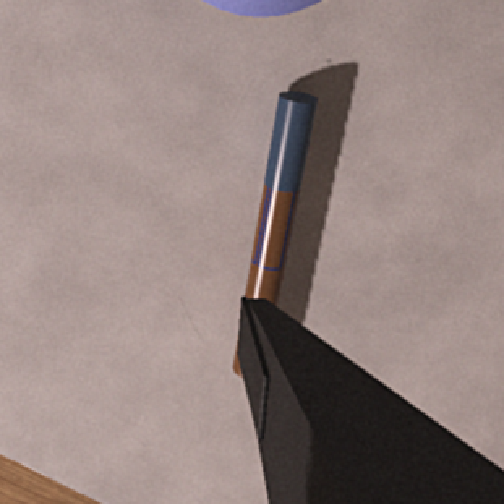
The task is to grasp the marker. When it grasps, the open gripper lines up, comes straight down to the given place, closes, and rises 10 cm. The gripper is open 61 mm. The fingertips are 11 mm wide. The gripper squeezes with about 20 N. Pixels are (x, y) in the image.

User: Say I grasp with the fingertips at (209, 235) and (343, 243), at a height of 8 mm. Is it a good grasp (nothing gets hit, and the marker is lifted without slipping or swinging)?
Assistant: Yes.
